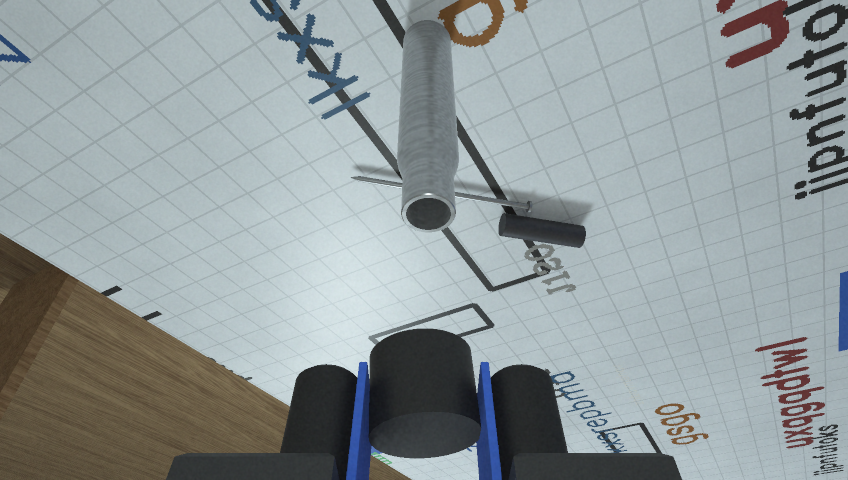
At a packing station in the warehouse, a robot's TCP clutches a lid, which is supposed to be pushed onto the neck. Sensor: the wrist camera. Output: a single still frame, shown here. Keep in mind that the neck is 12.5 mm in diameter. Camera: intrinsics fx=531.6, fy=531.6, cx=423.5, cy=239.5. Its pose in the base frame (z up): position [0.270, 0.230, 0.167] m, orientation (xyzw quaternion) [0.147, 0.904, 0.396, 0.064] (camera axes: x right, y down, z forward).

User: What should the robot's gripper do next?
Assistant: Tilt the lid's tail end 3 degrees left, pivoting on its leading end. Move the lid 1.7 mm right and 3.4 mm towards the camera. Then push it straight on.

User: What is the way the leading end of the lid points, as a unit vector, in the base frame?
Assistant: [0.06, -0.02, -1.00]

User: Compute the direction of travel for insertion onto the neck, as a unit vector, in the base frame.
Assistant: [0.00, 0.00, -1.00]

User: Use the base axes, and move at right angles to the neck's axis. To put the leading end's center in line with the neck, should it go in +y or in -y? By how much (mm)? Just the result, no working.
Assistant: 2.7 mm -y

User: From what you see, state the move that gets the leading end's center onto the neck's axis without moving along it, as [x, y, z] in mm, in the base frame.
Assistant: [-2.7, -2.7, 0.0]
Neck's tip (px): [428, 214]
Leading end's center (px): [420, 355]
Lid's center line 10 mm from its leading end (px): [423, 405]
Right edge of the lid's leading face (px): [470, 353]
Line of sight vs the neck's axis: 45 degrees
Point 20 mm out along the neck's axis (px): [429, 283]
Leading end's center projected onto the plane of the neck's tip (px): [421, 224]
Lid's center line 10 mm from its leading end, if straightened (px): [420, 405]
